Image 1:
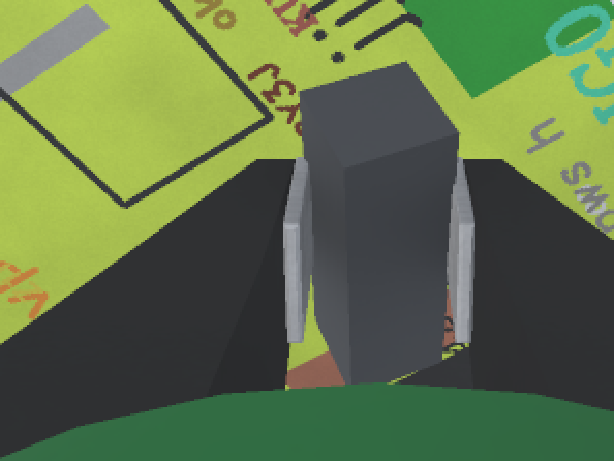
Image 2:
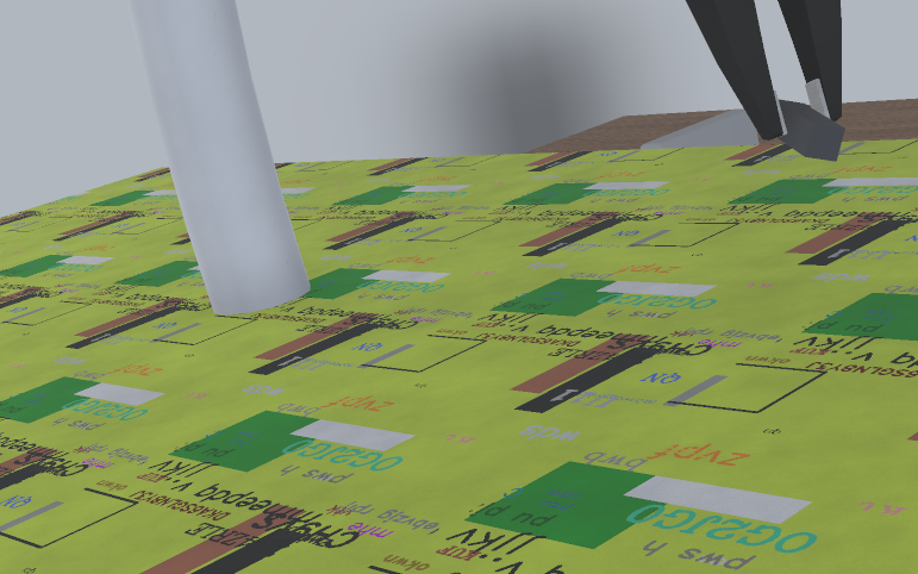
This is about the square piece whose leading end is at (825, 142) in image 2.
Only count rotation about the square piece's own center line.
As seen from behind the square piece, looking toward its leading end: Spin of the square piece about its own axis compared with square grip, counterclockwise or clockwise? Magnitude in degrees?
Counterclockwise, 24°
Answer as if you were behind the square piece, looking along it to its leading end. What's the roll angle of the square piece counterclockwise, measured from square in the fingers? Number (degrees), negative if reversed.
24
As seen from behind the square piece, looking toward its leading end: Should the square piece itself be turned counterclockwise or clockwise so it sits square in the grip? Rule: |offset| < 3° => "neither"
Clockwise
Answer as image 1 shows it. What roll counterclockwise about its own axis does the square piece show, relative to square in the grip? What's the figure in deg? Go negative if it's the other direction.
24
